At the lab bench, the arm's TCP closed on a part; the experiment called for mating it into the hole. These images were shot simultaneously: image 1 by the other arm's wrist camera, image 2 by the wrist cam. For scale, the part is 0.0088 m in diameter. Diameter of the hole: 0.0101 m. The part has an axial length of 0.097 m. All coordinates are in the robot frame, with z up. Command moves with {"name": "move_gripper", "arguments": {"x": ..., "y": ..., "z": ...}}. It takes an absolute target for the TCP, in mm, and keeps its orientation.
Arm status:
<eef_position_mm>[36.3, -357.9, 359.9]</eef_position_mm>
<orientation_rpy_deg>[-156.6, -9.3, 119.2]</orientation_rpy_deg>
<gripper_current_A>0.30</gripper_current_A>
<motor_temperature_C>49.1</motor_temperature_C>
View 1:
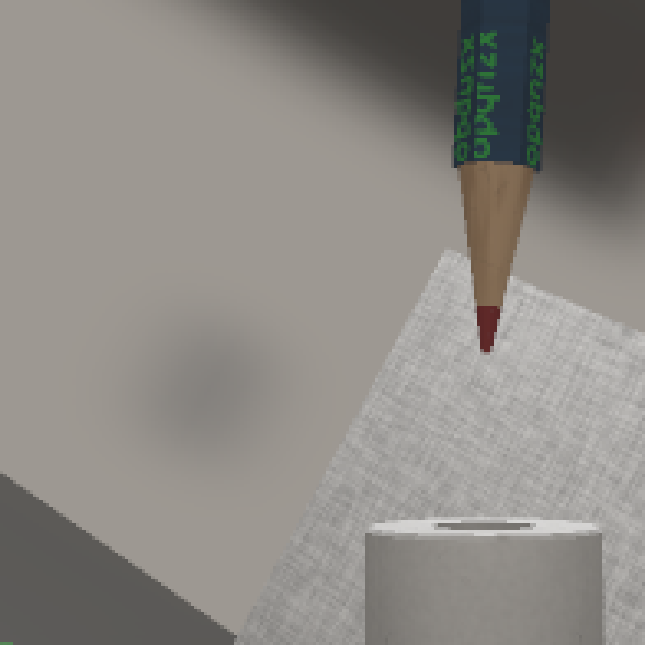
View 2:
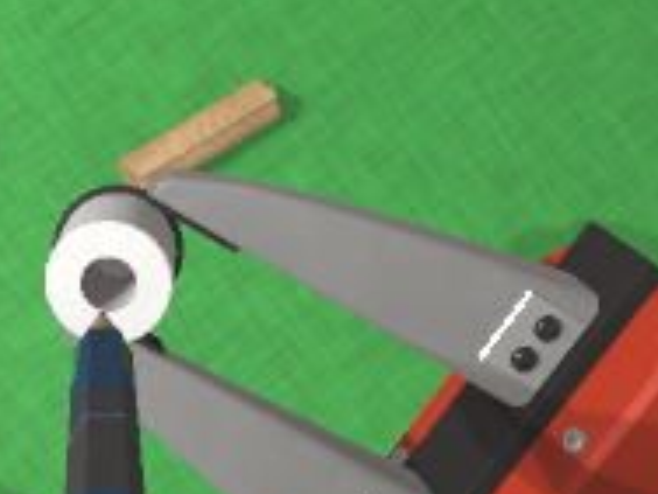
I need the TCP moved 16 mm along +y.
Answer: {"name": "move_gripper", "arguments": {"x": 36.3, "y": -341.9, "z": 359.9}}
